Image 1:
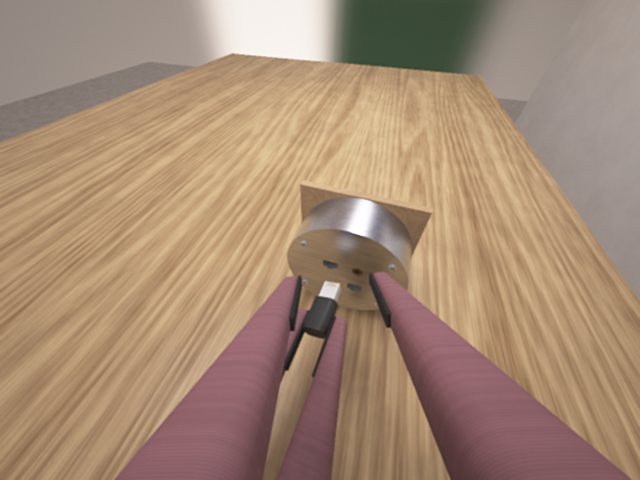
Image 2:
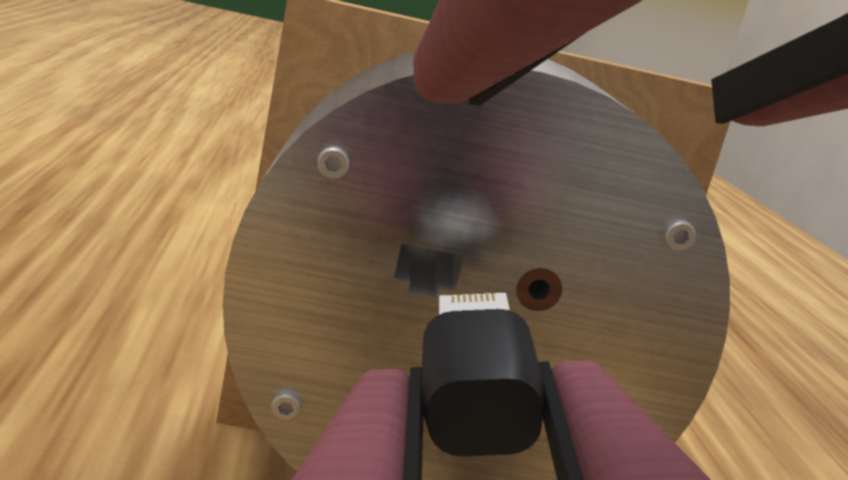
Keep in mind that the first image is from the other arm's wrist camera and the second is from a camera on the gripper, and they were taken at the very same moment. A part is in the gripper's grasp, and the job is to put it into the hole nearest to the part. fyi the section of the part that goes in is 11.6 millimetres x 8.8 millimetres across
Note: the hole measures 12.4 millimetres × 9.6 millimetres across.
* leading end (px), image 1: (333, 285)
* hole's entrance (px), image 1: (330, 264)
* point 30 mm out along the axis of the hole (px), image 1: (318, 295)
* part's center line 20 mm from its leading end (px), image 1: (324, 307)
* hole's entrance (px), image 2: (428, 267)
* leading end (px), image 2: (473, 311)
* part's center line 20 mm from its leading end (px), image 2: (478, 358)
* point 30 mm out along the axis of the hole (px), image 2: (432, 329)
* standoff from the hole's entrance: 17.7 mm
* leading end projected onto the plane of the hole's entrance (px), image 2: (466, 276)
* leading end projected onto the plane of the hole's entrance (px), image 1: (339, 267)
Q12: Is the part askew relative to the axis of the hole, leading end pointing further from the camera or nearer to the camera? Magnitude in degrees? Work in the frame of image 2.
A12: 1° further
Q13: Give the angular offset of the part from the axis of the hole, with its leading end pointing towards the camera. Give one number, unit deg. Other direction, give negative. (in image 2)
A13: -1
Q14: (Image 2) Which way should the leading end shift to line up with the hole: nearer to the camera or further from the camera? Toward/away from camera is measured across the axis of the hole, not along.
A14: nearer
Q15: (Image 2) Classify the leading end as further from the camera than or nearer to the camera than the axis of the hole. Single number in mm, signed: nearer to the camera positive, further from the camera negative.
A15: -2.8
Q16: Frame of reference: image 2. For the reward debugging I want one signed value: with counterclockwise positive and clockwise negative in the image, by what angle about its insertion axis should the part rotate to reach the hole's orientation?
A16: -15°
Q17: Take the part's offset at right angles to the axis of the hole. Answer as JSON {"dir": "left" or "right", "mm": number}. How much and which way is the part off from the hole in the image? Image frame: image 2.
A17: {"dir": "right", "mm": 7.2}
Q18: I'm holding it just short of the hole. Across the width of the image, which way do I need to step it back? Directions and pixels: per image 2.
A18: To the left.
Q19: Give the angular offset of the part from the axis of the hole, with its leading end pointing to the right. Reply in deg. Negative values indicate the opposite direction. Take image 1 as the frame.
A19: 2
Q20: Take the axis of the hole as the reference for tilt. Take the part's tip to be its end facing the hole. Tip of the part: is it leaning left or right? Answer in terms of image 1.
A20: Right.
